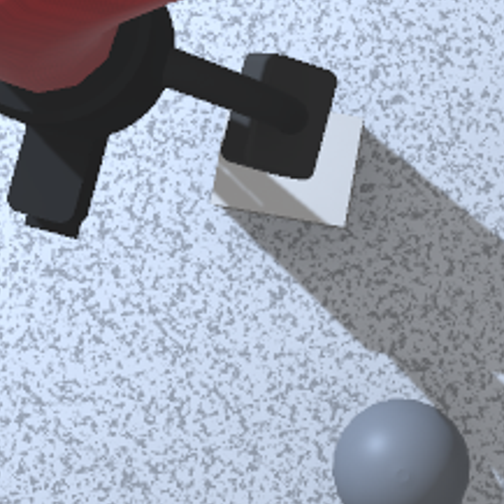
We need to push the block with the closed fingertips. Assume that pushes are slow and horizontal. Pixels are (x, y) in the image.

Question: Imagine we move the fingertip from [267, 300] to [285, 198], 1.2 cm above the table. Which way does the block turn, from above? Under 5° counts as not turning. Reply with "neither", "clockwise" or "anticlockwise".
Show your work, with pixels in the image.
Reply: In the image, it goes mostly up.
The center of mass is at [289, 164].
The push's line passes through the center of mass.
Pushing up, through the center of mass, slides it with almost no turn.
Answer: neither
